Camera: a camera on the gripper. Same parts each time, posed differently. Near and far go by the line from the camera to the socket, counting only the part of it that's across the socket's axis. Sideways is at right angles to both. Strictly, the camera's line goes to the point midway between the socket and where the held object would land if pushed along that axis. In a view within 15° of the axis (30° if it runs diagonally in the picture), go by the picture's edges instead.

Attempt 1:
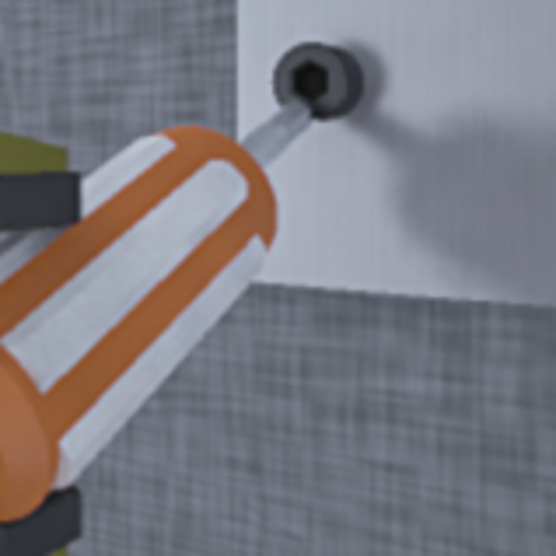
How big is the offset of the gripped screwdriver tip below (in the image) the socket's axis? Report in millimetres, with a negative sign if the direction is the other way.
6

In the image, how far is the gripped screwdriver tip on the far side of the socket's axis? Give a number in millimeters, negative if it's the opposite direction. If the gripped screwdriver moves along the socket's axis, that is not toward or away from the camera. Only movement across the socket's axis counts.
0

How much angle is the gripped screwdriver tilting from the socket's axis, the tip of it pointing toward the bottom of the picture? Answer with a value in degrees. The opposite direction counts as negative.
-21
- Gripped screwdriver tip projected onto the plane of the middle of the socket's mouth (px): (304, 116)

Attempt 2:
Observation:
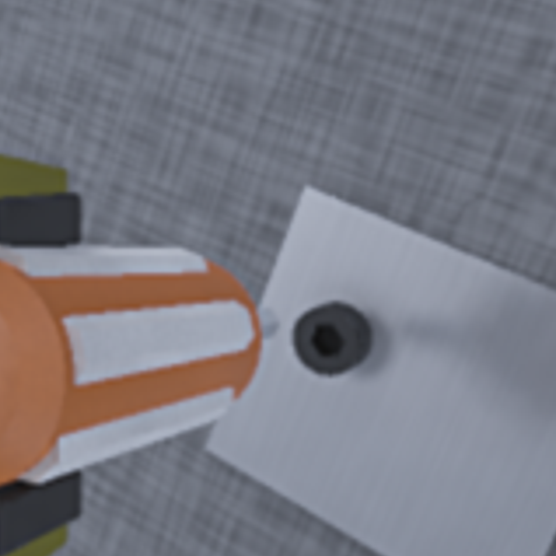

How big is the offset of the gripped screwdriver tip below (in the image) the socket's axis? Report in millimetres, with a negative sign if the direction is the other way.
-7

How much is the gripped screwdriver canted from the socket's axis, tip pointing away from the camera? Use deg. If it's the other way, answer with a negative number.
5

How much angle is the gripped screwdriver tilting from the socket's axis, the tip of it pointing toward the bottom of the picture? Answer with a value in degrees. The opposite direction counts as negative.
4
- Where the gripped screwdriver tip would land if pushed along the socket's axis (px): (311, 304)

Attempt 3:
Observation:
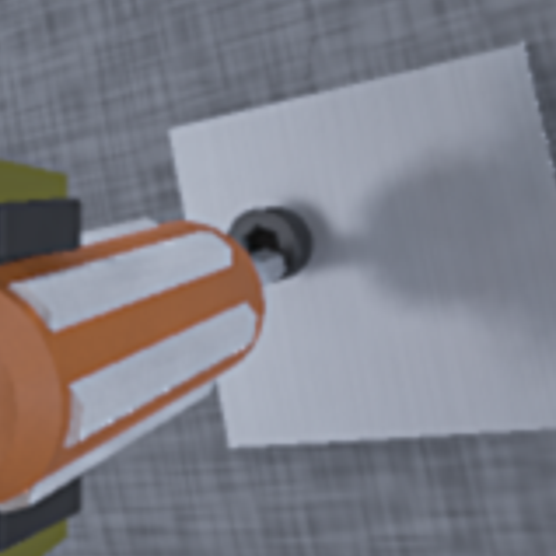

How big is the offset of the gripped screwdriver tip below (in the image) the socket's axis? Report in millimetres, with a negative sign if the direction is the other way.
4

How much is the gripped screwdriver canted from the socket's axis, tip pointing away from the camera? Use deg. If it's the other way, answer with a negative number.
0

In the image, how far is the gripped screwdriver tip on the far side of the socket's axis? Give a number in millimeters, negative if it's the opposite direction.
-1

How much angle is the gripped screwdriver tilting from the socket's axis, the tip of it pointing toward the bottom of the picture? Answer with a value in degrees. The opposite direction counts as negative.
-3
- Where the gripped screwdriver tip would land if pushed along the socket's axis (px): (271, 265)

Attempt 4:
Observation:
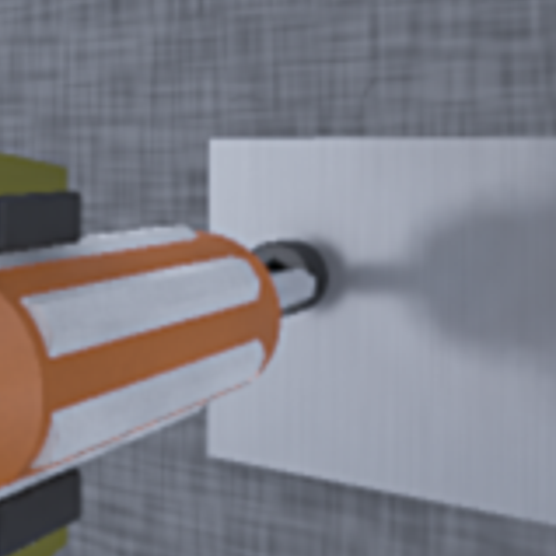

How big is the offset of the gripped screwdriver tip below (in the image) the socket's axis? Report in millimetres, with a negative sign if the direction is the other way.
2

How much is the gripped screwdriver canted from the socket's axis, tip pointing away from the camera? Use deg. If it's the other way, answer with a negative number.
0

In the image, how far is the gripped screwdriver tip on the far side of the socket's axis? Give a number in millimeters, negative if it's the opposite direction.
-5

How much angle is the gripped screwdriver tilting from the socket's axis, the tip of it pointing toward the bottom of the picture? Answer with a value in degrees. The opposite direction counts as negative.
-1
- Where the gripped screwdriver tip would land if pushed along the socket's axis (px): (306, 283)
